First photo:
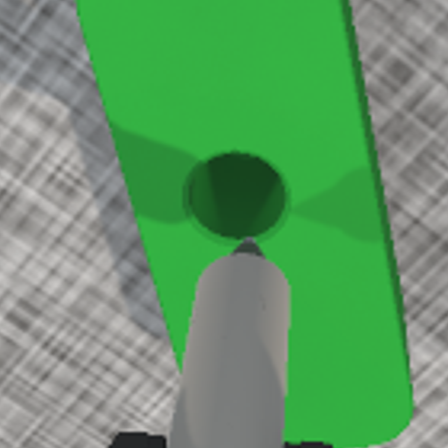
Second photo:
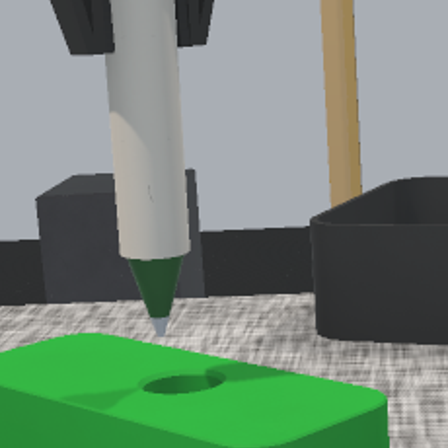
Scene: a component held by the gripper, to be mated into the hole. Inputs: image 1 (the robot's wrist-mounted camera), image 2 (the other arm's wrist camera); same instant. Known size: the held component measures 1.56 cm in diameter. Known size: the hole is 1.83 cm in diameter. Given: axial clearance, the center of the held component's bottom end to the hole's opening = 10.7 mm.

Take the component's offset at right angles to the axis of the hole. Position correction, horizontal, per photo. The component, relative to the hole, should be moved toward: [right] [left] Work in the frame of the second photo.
Right
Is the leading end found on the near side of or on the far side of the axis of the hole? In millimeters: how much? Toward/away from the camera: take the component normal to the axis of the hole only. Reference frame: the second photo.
Far side, 0.9 mm
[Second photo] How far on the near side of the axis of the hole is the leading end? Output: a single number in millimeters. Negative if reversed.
-0.9
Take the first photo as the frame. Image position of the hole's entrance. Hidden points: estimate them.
(236, 199)
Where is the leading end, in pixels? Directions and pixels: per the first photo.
(249, 240)
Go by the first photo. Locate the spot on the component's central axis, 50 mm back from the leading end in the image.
(231, 399)
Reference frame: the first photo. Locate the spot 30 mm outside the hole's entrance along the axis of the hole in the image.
(225, 283)
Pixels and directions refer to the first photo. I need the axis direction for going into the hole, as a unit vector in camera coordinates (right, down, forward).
[0.07, -0.48, 0.87]
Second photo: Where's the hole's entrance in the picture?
(181, 381)
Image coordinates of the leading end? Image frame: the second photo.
(161, 336)
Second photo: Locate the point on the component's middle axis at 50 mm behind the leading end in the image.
(145, 115)
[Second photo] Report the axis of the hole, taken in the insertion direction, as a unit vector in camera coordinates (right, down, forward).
[0.06, 0.96, 0.26]
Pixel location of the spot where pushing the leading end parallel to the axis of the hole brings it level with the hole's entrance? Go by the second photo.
(165, 381)
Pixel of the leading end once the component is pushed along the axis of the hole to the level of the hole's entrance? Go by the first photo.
(252, 212)
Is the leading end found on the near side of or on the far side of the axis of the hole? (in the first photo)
Far side
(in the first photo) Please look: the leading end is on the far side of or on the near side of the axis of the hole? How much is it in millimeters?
Far side, 2.3 mm
